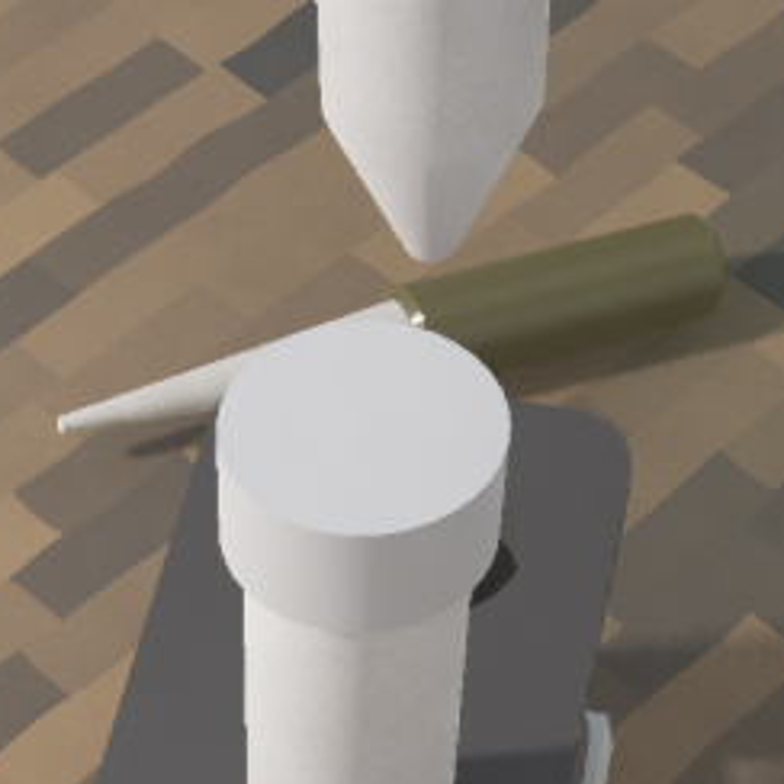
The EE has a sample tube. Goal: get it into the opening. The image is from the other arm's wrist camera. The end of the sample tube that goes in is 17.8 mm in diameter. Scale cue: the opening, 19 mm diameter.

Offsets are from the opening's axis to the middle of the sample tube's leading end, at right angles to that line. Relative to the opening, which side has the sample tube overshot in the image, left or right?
Left
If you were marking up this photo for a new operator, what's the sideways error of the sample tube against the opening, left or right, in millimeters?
Left, 1.0 mm
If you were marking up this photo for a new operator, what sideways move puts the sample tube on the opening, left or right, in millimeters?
Right, 1.0 mm
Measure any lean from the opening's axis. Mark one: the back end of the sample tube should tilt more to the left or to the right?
right
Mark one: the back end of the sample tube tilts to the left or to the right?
left
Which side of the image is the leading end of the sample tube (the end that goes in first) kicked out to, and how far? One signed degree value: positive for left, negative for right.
-2°
